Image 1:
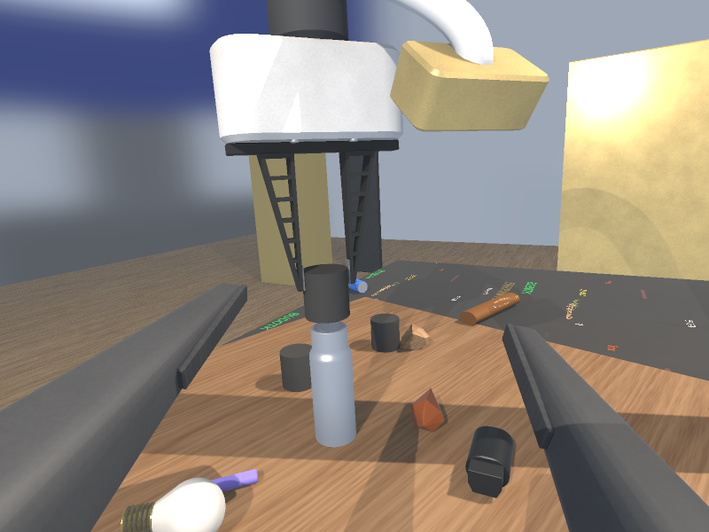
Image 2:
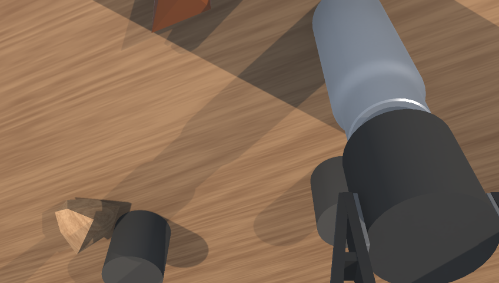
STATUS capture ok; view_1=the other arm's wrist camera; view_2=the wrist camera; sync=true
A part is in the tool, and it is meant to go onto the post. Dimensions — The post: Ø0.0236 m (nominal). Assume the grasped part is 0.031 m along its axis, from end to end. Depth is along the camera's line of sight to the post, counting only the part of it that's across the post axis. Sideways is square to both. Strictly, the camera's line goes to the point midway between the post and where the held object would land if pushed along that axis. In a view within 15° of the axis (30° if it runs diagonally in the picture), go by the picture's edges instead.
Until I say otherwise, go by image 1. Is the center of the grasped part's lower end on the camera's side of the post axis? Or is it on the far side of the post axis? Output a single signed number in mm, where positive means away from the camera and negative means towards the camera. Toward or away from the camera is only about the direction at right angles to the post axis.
0.6
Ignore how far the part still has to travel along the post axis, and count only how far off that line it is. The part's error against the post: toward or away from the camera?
Away
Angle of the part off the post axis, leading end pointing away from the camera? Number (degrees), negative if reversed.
0
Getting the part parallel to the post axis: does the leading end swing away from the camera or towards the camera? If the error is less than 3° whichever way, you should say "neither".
neither
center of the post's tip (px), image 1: (328,326)
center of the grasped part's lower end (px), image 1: (327,315)
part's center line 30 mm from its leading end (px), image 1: (324,270)
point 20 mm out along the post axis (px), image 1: (326,297)
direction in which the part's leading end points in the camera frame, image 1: [0.05, 0.97, 0.22]
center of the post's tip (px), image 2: (391,136)
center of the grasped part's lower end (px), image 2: (397,155)
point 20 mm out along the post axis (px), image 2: (410,184)
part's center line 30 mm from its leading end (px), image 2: (430,240)
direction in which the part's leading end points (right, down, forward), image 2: [0.00, -0.58, 0.81]
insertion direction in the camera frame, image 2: [0.00, -0.58, 0.81]
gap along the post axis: 7.4 mm
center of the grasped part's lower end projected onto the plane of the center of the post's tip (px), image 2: (391,138)
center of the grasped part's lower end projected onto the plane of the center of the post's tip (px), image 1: (328,326)
